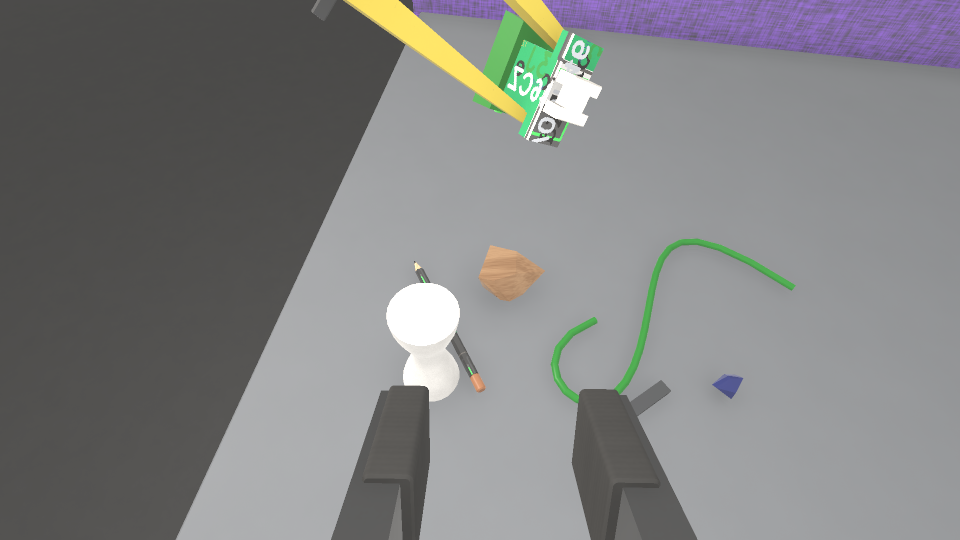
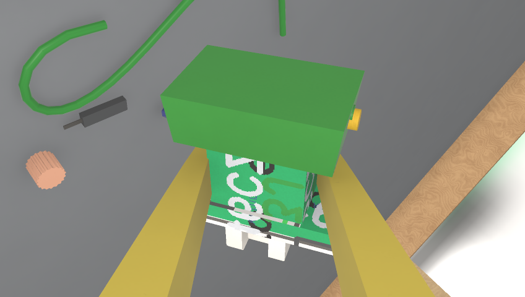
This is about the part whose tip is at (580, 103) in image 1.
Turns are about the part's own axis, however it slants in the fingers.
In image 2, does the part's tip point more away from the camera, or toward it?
away

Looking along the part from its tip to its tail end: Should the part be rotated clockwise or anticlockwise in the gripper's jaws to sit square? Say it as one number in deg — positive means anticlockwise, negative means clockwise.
-18

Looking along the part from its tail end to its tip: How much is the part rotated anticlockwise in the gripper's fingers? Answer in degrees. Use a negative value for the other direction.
-18

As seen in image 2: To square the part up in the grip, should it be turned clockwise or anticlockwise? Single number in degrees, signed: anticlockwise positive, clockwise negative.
18

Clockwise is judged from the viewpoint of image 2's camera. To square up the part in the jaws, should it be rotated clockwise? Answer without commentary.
no
